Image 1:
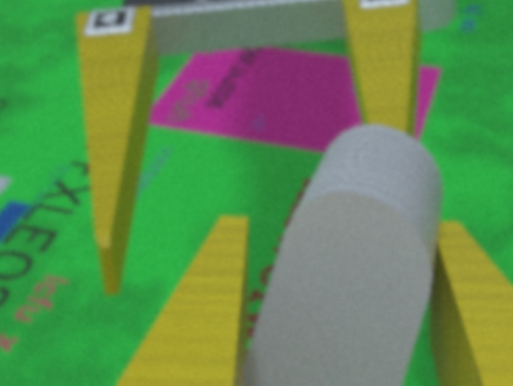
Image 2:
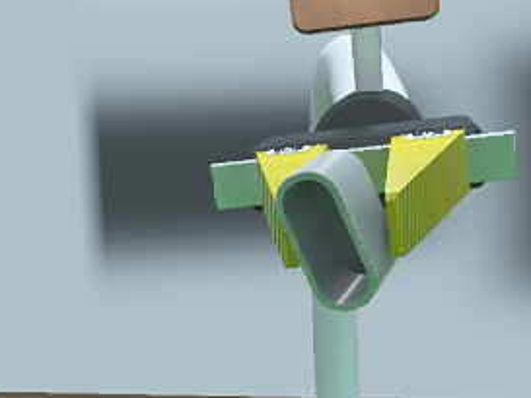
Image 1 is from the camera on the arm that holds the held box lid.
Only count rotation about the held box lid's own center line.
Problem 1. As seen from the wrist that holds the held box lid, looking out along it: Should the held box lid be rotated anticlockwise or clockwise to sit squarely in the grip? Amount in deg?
17 degrees anticlockwise

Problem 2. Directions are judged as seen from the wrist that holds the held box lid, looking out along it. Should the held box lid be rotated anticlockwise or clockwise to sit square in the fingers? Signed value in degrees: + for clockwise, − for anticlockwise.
-17

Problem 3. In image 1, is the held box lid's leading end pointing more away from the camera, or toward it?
away
